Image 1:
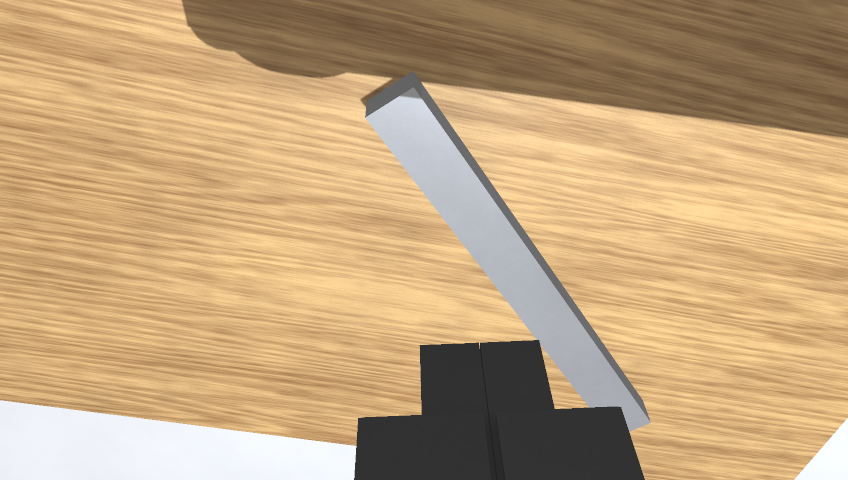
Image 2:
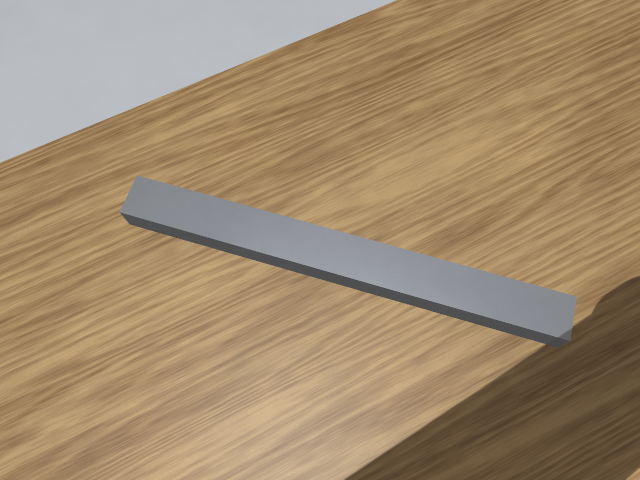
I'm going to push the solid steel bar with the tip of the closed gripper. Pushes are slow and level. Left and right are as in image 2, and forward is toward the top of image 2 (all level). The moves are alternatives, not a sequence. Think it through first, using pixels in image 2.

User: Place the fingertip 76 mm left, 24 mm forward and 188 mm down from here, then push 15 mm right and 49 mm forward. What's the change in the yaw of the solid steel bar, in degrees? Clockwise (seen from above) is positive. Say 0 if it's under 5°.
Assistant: Center of mass: [339, 258]
Path: [428, 335] to [448, 252]
Looking along the push, its line passes 60 mm right of the center of mass.
Pushing on the right turns it counterclockwise.
Answer: -19

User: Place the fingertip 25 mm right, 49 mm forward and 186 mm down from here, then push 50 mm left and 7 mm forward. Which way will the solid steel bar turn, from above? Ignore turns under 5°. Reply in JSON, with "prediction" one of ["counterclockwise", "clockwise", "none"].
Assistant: Center of mass: [339, 258]
Path: [605, 290] to [516, 278]
The line of the push goes through the center of mass.
That leaves almost no lever to turn it.
Answer: {"prediction": "none"}
